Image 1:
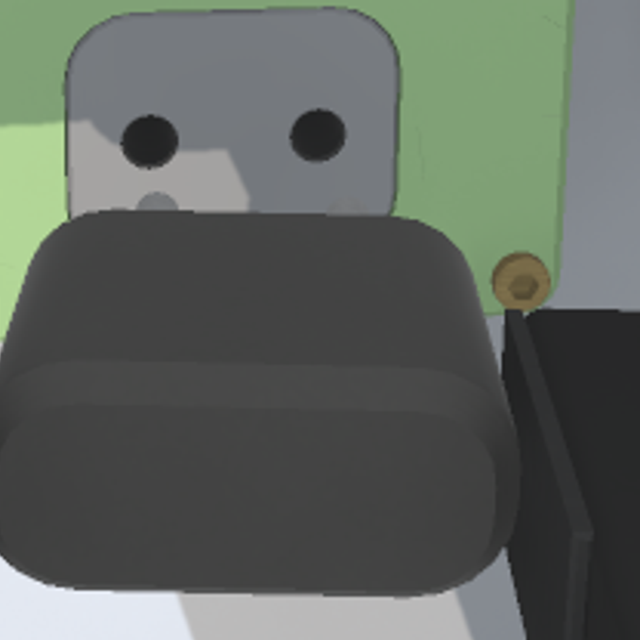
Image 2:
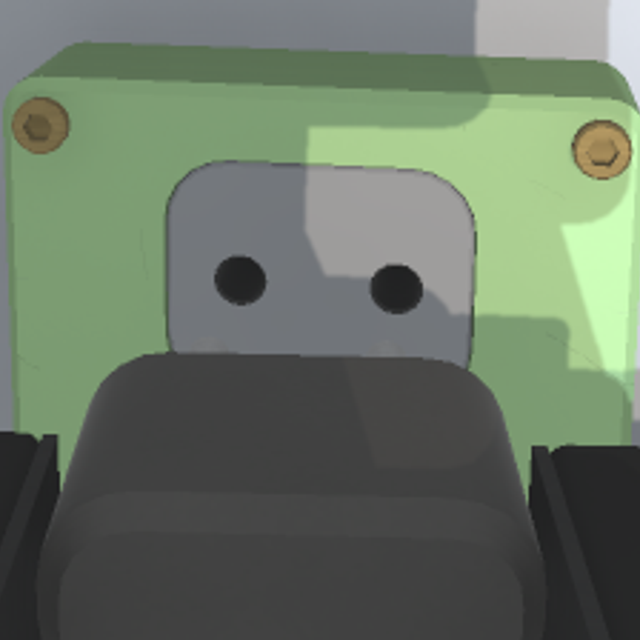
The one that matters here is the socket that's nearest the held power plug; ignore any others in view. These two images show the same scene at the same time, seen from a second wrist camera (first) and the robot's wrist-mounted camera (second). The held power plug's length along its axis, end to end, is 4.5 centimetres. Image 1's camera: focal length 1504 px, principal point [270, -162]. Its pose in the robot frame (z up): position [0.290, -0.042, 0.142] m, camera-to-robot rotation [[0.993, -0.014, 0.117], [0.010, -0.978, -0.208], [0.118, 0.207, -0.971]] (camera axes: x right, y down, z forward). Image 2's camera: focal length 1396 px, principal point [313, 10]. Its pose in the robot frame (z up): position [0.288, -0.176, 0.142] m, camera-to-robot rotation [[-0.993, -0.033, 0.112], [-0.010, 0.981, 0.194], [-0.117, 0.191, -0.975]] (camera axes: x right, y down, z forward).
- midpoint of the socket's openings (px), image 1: [234, 138]
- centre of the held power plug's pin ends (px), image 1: [252, 212]
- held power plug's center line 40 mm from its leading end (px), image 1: [246, 453]
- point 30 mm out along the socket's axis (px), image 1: [265, 268]
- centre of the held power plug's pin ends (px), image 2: [297, 355]
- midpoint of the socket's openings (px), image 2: [317, 284]
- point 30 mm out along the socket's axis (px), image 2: [283, 399]
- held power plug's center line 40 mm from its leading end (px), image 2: [292, 577]
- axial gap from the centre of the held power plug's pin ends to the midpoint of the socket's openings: 19.1 mm
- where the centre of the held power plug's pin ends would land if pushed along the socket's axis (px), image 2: [317, 287]
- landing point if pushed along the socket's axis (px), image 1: [234, 136]
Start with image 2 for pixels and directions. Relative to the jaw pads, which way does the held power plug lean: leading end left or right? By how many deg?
0°
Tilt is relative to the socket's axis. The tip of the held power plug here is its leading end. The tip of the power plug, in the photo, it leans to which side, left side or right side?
left
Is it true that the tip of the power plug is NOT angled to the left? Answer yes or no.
no
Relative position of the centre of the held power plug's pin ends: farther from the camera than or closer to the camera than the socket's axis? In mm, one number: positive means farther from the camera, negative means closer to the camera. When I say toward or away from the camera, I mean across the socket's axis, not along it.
0.3
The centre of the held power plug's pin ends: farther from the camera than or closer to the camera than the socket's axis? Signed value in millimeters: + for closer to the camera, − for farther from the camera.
-0.3
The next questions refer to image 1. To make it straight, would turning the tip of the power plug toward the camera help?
Yes
